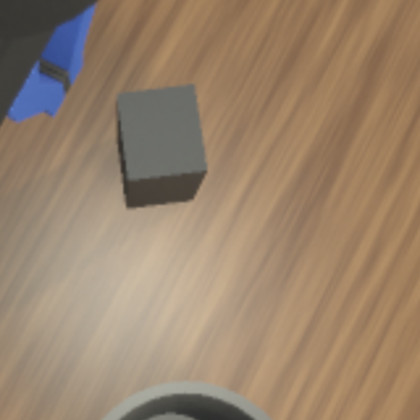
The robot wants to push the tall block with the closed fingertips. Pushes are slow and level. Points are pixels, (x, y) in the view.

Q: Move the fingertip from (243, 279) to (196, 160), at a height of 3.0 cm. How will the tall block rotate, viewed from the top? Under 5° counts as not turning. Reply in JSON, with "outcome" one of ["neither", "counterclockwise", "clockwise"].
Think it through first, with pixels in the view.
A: In the view, it goes mostly up.
The center of mass is at (157, 151).
The push's line passes right of the center of mass.
Pushing up, right of the center of mass, turns it counterclockwise.
Answer: {"outcome": "counterclockwise"}
